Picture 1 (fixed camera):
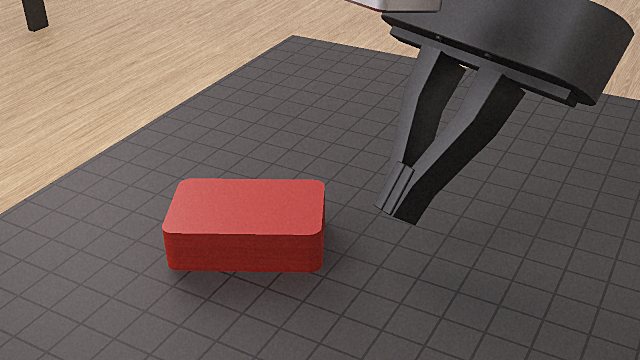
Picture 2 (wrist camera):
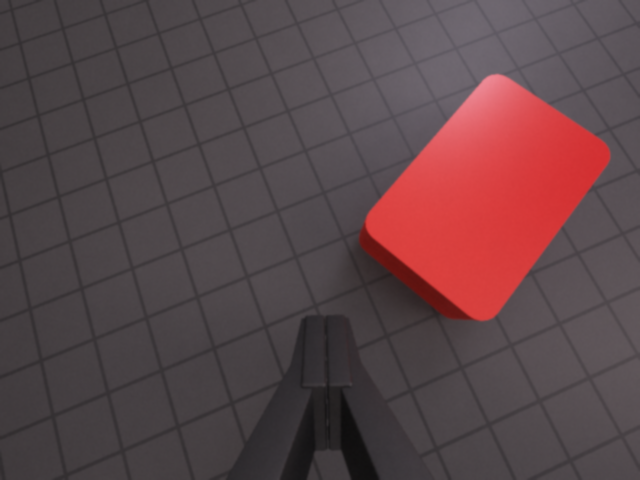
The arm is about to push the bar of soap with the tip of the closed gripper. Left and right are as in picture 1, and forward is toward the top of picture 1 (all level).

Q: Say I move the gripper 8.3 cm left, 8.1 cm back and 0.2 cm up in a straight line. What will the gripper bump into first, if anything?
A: Nothing
